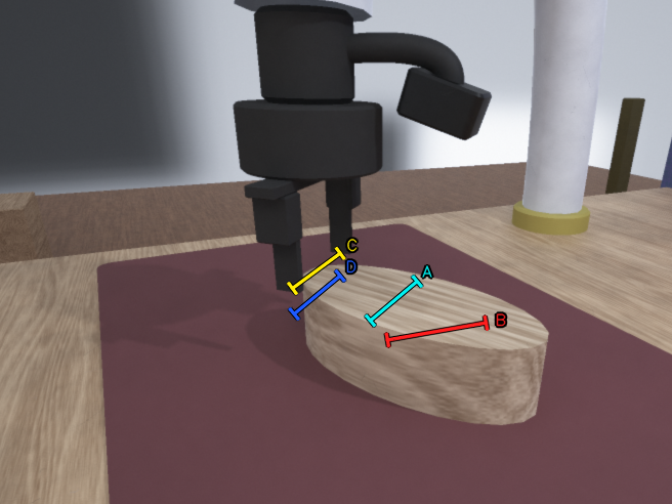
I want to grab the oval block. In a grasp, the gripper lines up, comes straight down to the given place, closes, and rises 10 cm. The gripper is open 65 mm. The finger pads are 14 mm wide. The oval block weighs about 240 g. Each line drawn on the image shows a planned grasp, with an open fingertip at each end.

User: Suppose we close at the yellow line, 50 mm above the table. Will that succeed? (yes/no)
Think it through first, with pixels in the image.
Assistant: Open fingertips: (292, 288) and (340, 253)
Way in: clear.
Between the pads: nothing. They close 6 mm short of it.
Answer: no
